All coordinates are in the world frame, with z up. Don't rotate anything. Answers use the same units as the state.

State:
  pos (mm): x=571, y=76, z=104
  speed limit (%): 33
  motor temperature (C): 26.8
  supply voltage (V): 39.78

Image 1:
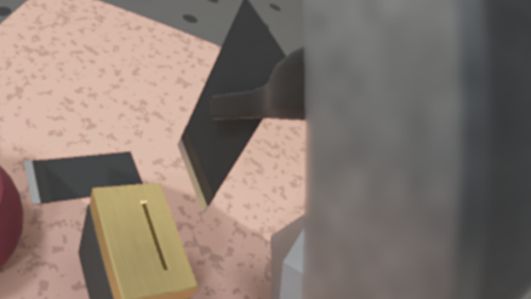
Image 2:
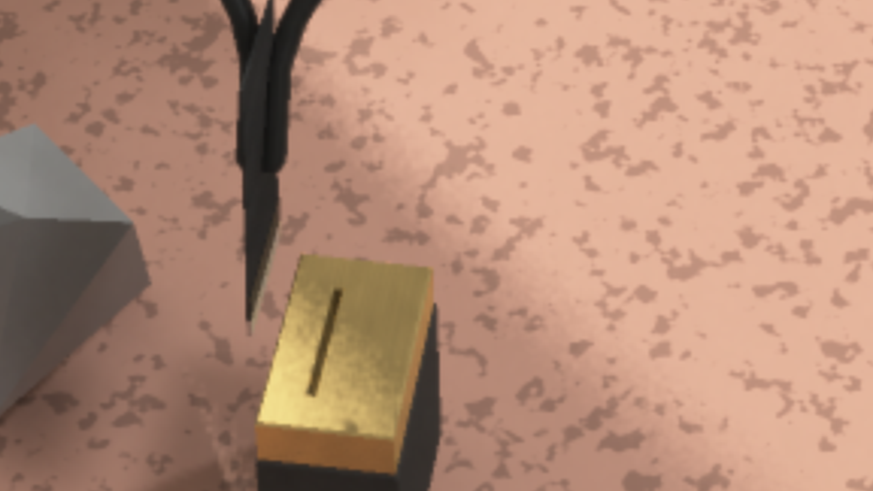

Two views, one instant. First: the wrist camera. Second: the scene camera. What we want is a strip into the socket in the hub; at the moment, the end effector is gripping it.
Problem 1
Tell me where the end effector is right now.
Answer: x=571, y=76, z=104

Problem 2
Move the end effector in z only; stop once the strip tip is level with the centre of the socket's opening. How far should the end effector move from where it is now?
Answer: x=0, y=0, z=-22

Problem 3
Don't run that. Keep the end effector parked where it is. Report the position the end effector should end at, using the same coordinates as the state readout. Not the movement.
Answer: x=571, y=76, z=104
